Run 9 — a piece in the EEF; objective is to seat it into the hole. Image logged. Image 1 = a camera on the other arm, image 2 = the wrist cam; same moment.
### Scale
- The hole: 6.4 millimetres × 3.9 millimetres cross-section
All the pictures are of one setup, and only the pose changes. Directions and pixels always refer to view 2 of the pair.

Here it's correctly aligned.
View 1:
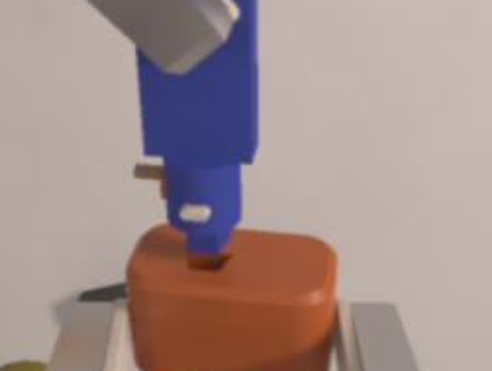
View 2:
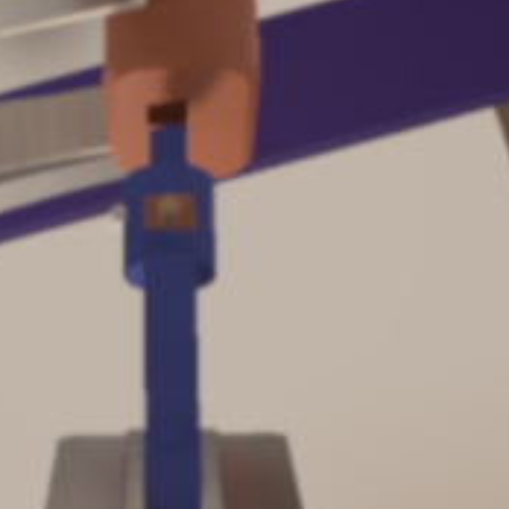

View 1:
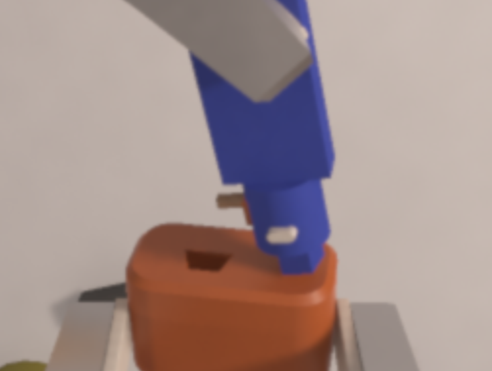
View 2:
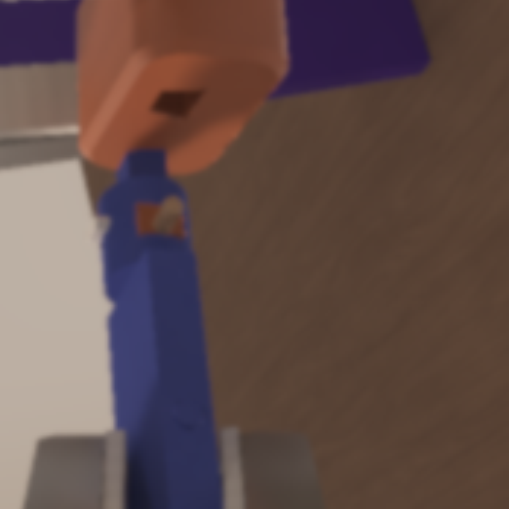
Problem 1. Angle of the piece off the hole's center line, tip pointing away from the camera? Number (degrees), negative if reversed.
11
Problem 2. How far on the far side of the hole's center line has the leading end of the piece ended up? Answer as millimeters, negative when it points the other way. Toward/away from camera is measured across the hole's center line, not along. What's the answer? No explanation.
11.5
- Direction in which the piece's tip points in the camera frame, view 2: [-0.08, -0.83, 0.55]
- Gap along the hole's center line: 0.7 mm

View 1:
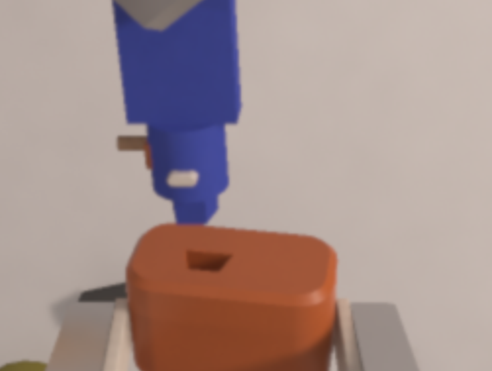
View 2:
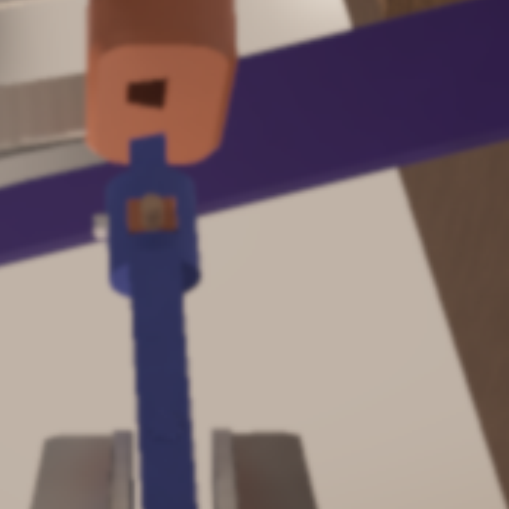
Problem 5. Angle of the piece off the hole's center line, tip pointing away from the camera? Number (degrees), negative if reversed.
2
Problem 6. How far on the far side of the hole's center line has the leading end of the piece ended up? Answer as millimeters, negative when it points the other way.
-1.3
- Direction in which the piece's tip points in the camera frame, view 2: [-0.06, -0.89, 0.46]
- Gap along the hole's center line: 6.7 mm

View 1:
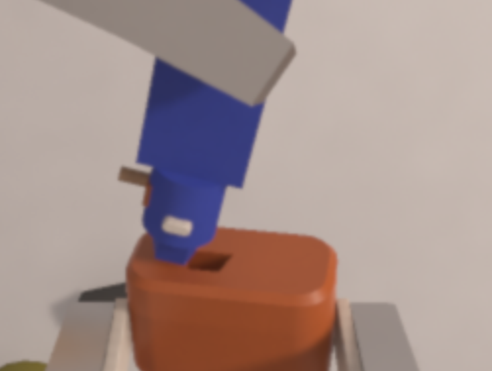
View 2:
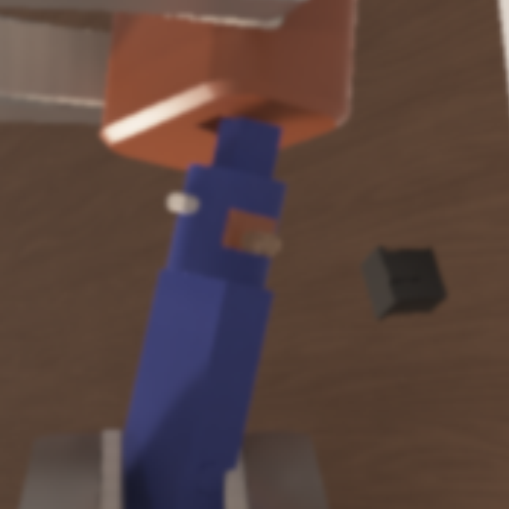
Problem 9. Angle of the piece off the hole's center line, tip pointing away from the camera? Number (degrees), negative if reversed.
-11
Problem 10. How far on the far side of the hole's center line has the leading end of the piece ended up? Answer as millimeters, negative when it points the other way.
-3.8
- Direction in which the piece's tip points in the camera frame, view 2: [0.21, -0.98, 0.05]
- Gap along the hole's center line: 0.7 mm
